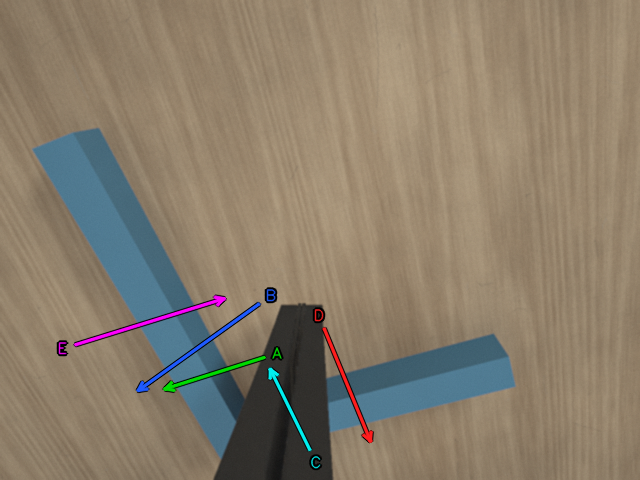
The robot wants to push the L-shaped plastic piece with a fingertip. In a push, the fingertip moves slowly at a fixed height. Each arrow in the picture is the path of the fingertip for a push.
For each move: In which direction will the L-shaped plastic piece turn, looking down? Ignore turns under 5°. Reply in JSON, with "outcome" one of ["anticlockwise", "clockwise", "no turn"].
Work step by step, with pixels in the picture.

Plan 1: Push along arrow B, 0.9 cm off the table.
Center of mass: [260, 350]
Path: [258, 304] to [138, 390]
Looking along the push, its line passes 1.6 cm right of the center of mass.
Pushing on the right turns it counterclockwise.
Answer: {"outcome": "anticlockwise"}
